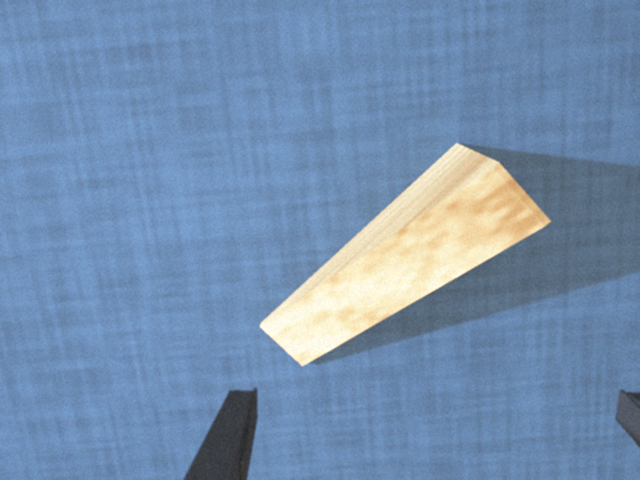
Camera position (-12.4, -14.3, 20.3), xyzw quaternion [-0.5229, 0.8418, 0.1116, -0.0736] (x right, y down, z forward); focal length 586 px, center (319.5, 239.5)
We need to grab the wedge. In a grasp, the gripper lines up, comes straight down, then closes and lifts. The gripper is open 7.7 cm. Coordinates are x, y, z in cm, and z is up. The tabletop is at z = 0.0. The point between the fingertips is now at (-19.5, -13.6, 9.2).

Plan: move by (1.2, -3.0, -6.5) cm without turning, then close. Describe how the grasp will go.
It's held firmly, and lifts cleanly.

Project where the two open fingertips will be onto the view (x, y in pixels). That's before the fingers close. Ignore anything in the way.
(345, 219) and (592, 221)
